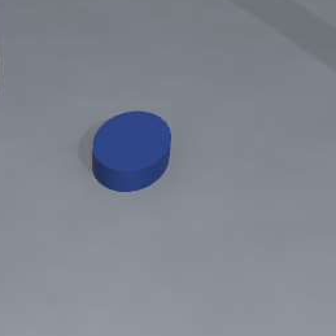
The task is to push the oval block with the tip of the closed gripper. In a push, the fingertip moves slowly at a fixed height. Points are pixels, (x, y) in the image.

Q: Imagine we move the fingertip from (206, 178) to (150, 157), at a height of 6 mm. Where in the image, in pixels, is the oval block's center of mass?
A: (131, 149)

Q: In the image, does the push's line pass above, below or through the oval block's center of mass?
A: Through it

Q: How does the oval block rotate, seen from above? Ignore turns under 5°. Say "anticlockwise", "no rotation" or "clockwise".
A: no rotation
